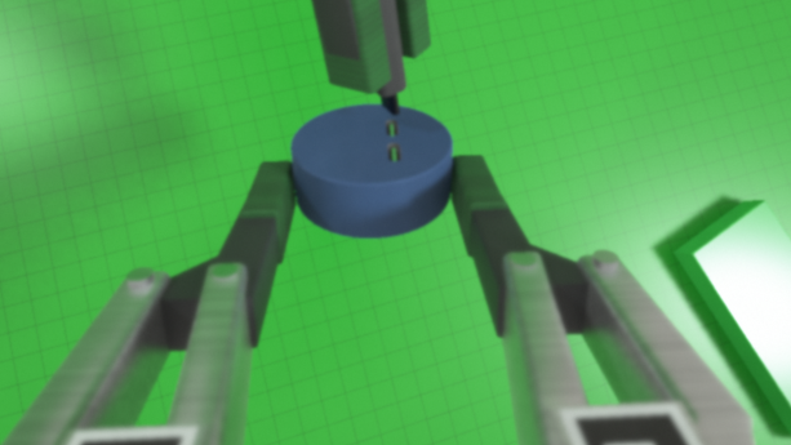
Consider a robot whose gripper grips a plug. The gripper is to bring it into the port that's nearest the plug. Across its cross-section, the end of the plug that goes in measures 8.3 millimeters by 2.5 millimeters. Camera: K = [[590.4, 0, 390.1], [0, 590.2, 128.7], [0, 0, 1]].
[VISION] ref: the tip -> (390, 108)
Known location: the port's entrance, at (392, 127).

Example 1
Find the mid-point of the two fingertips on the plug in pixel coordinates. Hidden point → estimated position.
(382, 64)

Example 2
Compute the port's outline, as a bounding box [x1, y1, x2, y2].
[385, 119, 398, 135]

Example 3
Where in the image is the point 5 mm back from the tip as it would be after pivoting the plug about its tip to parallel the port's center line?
(390, 92)

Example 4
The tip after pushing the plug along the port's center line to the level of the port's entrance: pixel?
(391, 124)

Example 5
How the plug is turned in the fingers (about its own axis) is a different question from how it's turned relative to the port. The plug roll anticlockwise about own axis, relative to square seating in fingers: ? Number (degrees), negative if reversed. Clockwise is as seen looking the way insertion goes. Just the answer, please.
-28

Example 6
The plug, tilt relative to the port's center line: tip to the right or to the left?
Right

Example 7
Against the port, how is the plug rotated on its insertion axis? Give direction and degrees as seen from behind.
Anticlockwise 24°

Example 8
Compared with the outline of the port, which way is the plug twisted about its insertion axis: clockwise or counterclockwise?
It's twisted counterclockwise.
